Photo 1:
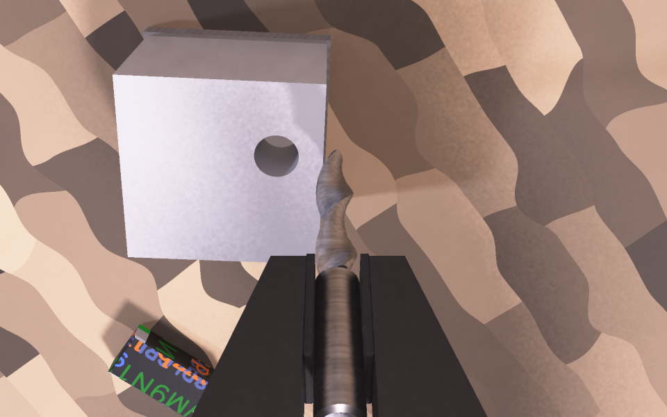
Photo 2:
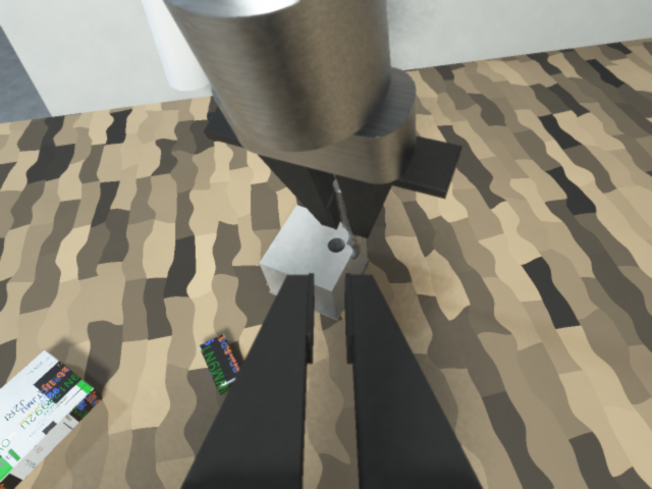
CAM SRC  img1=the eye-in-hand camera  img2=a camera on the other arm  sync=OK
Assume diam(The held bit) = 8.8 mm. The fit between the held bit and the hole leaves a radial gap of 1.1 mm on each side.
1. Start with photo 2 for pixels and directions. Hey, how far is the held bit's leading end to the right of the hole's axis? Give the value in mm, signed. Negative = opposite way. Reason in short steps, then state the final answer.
Leading end at [356, 253], hole at [336, 245]
Gap along the axis ≈ 0.8 mm
Pushed straight in, it lands at [356, 254]
Its miss has a component of 19.0 px right
Scale that way ≈ 1.63 px/mm
Offset = 19.0 / 1.63 = 11.7 mm
Final answer: +11.7

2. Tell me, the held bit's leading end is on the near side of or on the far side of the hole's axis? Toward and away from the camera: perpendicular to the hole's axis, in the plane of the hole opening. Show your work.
Photo 2: leading end at [356, 253], hole at [336, 245]
Photo 1: leading end at [334, 164], hole at [276, 156]
Let g be the gap along the axis, d the offset away from photo 2's camera, and s the offset to the right in photo 2
s ≈ 11.7 mm
In photo 2 it looks -6.7 mm out along the axis: 0.56 g + 0.83 d - 0.03 s = -6.7
In photo 1 it looks -0.3 mm out along the axis: 0.39 g - 0.73 d - 0.56 s = -0.3
Solving: g = 0.8 mm, d = -8.2 mm
Final answer: Near side

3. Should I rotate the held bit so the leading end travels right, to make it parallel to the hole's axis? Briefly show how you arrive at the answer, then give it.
Leading end at [356, 253]
20 mm back along its center line: [353, 239]
If it were straight, that would be at [355, 234]
The difference has a component of 2.3 px left
At about 1.76 px/mm, that's 2.3 / 1.76 = 1.3 mm
Its tail end leans asin(1.3 / 20) = 4° that way, so its leading end points right
Final answer: No

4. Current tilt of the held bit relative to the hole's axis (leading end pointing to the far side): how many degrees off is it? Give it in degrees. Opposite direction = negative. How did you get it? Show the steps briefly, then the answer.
Leading end at [356, 253]
20 mm back along its center line: [353, 239]
If it were straight, that would be at [355, 234]
The difference has a component of 4.1 px to the near side
At about 1.44 px/mm, that's 4.1 / 1.44 = 2.8 mm
Its tail end leans asin(2.8 / 20) = 8° that way, so its leading end points to the far side
Final answer: +8
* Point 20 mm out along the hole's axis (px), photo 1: [270, 191]
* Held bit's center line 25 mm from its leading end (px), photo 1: [335, 226]
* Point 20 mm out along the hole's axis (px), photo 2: [333, 226]
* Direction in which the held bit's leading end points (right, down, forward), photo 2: [0.15, 0.42, 0.89]
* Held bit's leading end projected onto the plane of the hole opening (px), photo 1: [334, 163]

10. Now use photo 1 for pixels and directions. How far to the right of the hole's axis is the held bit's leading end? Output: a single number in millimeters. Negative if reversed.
+14.3
